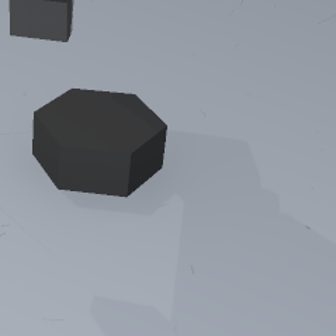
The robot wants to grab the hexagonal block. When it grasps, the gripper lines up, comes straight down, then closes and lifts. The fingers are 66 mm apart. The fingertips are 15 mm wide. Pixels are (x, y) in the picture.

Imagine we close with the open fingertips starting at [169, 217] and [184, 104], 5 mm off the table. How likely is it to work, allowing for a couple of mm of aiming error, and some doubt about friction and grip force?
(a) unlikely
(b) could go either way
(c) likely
a
